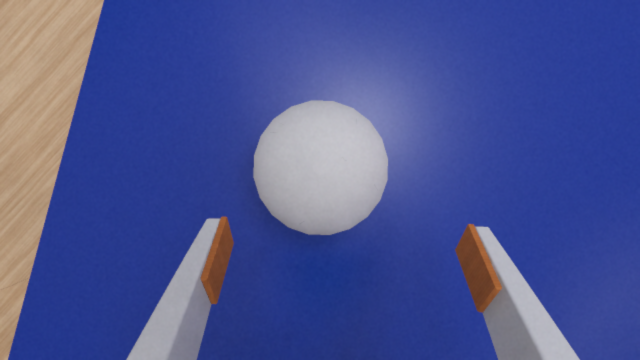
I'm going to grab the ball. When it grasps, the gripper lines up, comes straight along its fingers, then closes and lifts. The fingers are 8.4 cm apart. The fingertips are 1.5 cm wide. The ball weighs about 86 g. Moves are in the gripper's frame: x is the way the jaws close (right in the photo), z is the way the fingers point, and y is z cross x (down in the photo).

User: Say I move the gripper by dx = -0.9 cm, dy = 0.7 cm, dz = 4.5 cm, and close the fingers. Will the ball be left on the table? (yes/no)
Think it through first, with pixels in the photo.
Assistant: Open fingertips: [235, 167] and [407, 172]
Their height above the table: 3.4 cm
Way in: clear.
The fingers overlap it by 3.1 cm from their tips.
Width at the pads: 6.4 cm
Once gripped, the pads press on it head-on.
Weight: about 86 g
Center of mass: [320, 168]
The pads can hold that.
Answer: no

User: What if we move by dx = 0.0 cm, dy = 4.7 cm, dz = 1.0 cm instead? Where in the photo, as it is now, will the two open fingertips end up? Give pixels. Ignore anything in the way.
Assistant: [251, 275] and [423, 280]

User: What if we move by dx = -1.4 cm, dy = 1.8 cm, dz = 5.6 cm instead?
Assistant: [234, 169] and [390, 174]
